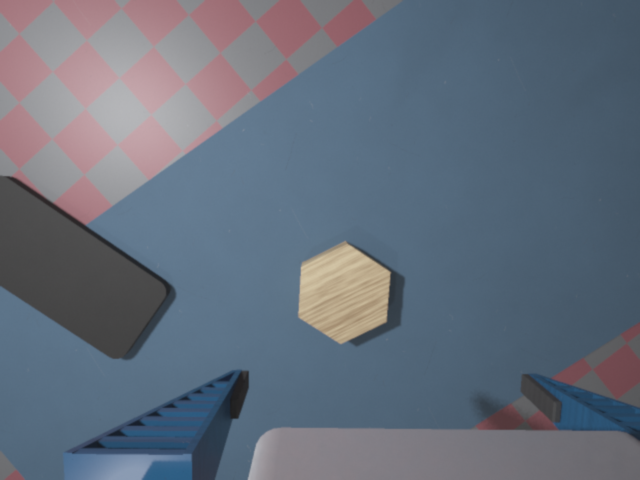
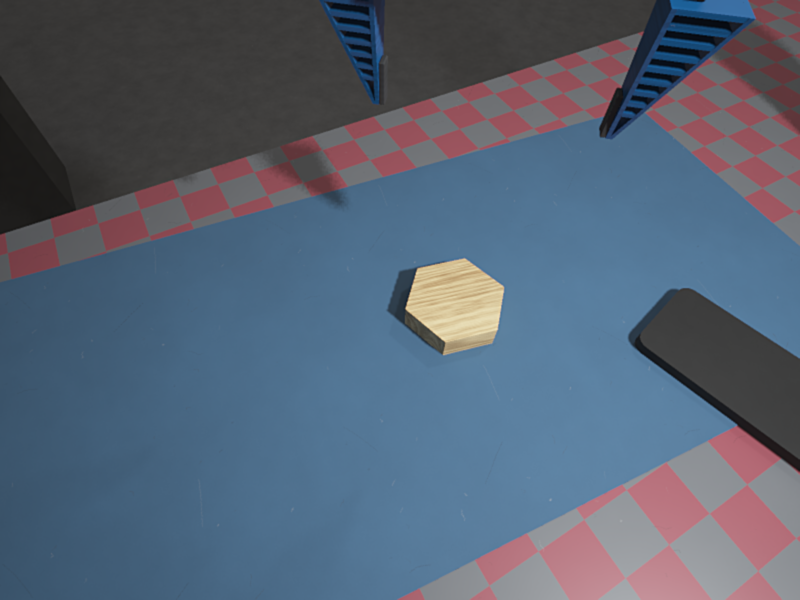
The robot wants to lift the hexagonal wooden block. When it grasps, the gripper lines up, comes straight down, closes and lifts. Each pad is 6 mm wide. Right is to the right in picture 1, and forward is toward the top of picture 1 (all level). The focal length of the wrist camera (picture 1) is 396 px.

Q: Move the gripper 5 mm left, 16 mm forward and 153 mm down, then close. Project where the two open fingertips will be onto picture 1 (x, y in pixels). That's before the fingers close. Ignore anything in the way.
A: [276, 257] and [403, 259]

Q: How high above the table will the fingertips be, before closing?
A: 12 mm

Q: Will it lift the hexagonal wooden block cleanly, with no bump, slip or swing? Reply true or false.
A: false
